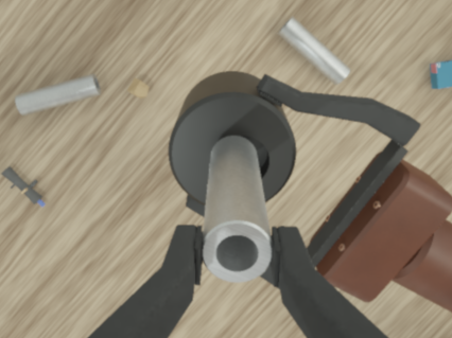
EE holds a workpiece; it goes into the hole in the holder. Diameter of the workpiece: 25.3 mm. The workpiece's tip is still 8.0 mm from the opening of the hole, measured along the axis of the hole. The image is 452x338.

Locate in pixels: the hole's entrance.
(242, 161)
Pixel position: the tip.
(233, 157)
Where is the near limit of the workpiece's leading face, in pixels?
(232, 135)
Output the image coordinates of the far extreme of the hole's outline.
(243, 185)
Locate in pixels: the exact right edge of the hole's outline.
(269, 160)
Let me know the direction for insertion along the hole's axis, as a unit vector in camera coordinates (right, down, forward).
[0.03, -0.34, 0.94]
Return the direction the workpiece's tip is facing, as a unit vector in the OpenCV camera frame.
[0.03, -0.33, 0.94]
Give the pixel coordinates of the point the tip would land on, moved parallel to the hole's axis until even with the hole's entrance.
(233, 152)
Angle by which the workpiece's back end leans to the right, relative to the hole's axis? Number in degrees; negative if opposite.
0
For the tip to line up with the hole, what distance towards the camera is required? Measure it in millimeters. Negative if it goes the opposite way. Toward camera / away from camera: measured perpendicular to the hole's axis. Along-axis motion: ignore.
-5.7
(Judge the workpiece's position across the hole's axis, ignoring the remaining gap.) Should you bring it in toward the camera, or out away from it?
Out away from it
